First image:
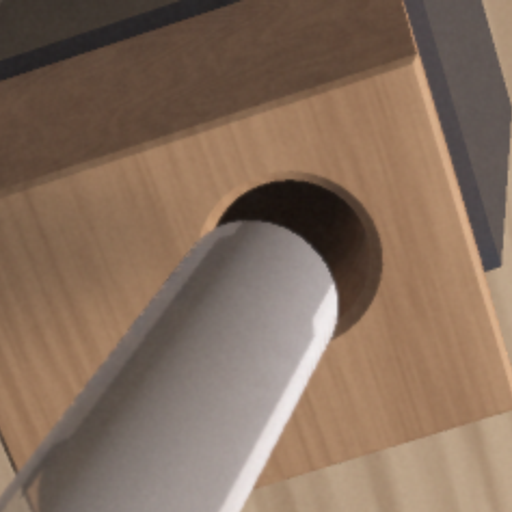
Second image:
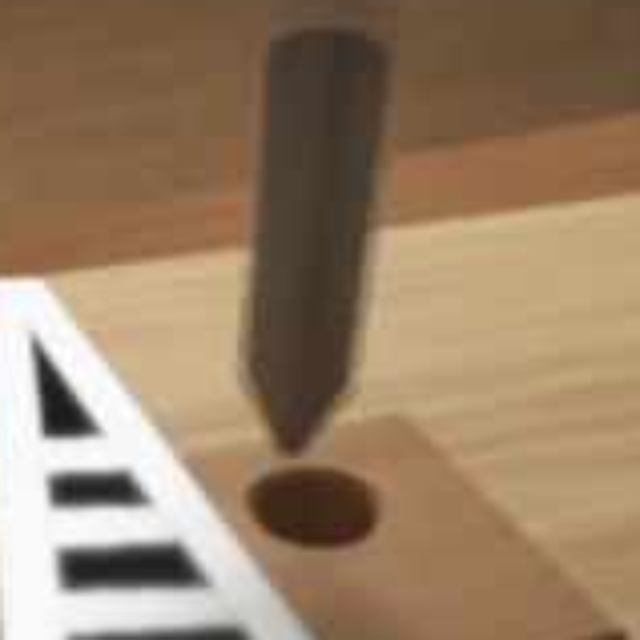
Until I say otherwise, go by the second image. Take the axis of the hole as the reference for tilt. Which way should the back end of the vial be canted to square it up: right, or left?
It should be canted left.

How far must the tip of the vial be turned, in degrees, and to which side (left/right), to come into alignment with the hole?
1.7 degrees, right

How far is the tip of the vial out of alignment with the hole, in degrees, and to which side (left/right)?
1.7 degrees, left

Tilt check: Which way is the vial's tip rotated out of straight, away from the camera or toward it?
The tip is rotated 12.2° away from the camera.

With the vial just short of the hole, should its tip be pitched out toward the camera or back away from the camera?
Out toward the camera

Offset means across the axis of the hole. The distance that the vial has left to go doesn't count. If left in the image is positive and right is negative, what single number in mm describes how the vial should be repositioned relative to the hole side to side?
-3.9 mm

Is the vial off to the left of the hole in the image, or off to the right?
It's off to the left.

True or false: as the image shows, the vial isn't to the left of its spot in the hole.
False

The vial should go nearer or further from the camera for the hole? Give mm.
Further, 1.3 mm.
